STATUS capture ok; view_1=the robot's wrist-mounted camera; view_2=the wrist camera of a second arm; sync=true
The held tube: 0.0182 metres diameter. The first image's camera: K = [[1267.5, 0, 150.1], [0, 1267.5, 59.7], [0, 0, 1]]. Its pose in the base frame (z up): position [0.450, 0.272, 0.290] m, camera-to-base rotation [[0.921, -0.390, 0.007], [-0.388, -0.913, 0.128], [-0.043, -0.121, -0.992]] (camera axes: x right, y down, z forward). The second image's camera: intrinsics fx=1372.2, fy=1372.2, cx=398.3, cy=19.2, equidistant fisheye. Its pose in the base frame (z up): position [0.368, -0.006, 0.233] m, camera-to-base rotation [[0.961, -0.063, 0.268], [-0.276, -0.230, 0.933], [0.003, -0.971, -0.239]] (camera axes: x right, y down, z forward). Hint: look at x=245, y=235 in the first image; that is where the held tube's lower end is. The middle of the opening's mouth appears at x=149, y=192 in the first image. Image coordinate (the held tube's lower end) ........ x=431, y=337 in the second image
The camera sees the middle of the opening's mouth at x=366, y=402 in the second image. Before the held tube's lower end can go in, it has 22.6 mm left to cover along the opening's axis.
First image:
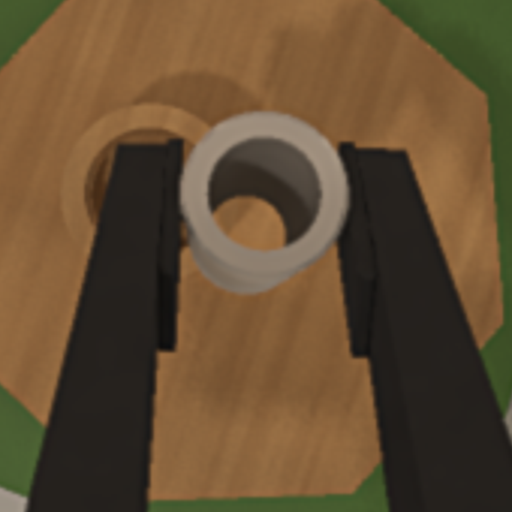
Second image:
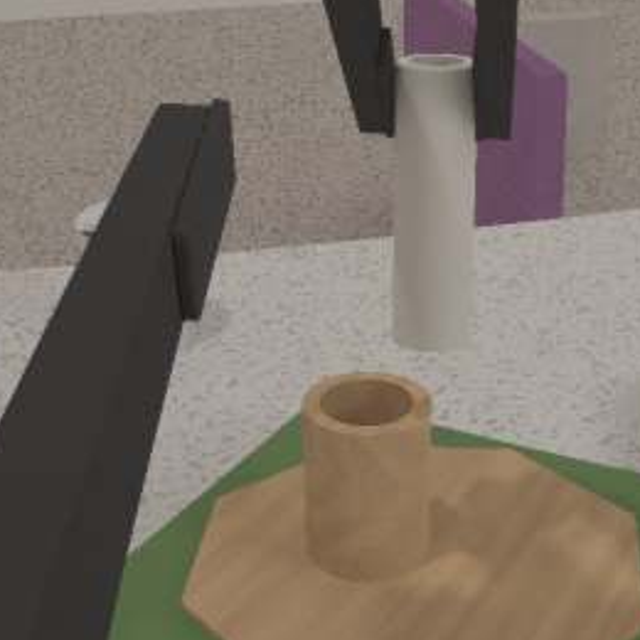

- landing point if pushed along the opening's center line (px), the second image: x=430, y=420
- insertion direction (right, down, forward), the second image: [0.00, 0.97, 0.24]

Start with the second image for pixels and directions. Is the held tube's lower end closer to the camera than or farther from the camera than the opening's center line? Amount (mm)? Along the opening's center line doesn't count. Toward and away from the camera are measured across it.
closer, 9.0 mm

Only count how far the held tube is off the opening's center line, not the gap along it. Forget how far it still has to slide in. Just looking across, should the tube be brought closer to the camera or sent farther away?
farther away

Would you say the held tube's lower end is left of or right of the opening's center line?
right
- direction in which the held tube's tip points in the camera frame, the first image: [0.04, 0.21, 0.98]
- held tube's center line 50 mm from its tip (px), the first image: x=258, y=206
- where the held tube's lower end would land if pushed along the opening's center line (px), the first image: x=241, y=233
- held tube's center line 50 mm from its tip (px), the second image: x=435, y=128
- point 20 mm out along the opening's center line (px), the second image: x=366, y=329

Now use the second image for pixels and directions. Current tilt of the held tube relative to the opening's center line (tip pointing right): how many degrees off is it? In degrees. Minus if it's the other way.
-1

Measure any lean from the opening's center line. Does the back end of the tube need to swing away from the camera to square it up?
No

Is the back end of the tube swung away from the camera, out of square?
Yes

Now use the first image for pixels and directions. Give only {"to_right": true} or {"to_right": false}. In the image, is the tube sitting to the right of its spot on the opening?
{"to_right": true}

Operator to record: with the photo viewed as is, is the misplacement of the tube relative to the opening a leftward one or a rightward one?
Rightward
